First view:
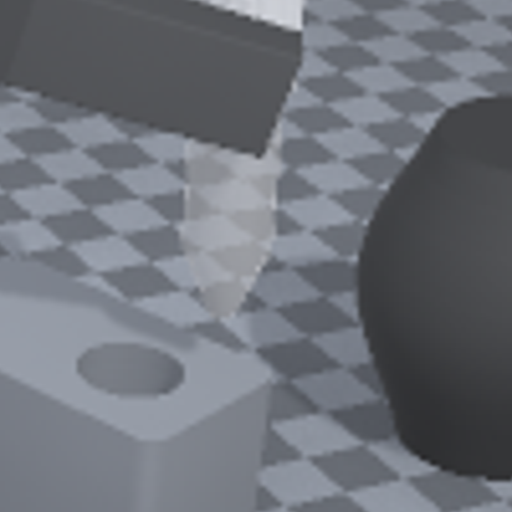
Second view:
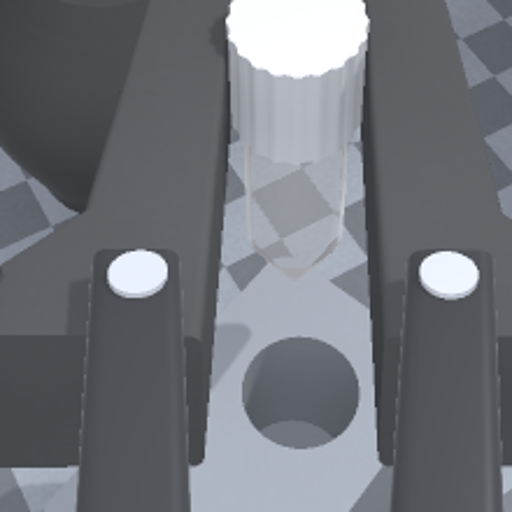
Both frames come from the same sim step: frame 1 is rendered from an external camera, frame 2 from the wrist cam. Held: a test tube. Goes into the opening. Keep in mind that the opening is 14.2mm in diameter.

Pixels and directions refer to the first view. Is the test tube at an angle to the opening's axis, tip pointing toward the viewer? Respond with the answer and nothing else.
yes
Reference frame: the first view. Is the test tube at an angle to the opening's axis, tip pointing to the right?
yes
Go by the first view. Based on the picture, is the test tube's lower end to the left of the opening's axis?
no
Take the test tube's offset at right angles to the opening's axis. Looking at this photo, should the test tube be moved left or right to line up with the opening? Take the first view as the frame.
It should be moved left.
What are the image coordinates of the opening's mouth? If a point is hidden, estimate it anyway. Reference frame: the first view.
(130, 369)
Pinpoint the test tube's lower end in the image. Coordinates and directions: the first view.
(221, 315)
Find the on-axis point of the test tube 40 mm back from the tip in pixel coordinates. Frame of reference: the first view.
(242, 27)
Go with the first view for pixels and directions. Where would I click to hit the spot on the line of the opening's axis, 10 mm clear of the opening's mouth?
(137, 302)
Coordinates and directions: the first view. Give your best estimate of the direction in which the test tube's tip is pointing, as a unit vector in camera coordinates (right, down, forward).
[0.02, 0.89, 0.45]
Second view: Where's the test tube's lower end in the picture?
(294, 270)
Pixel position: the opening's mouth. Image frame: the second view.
(300, 391)
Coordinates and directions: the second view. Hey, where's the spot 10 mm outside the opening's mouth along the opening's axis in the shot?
(305, 346)
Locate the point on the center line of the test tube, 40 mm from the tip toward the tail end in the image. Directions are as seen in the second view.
(297, 64)
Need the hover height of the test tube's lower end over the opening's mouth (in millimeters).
8.4 mm
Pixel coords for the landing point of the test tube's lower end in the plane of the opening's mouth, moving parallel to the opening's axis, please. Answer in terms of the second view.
(290, 308)
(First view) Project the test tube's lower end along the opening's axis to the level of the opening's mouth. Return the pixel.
(214, 372)
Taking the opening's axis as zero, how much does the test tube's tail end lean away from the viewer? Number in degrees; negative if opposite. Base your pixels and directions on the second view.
-2.6
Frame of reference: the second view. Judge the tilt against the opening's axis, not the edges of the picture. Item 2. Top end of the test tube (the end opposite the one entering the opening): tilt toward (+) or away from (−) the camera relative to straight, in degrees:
2.6°
